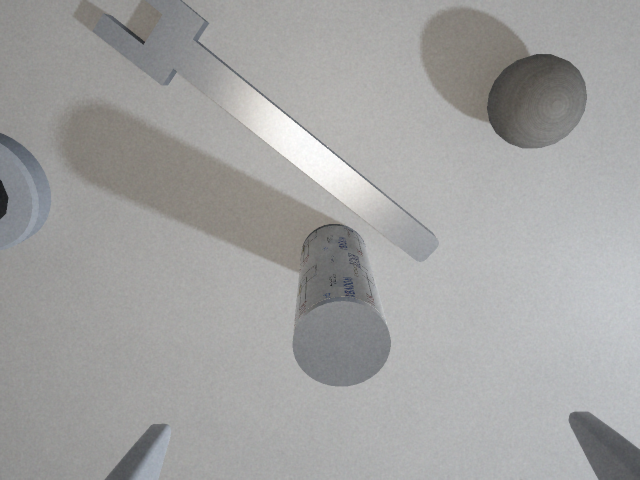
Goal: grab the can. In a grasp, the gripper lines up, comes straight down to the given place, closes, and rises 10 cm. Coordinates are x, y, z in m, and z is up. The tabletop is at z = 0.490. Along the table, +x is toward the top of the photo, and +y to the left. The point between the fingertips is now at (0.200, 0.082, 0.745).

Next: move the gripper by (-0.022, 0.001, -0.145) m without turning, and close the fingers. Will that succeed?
No
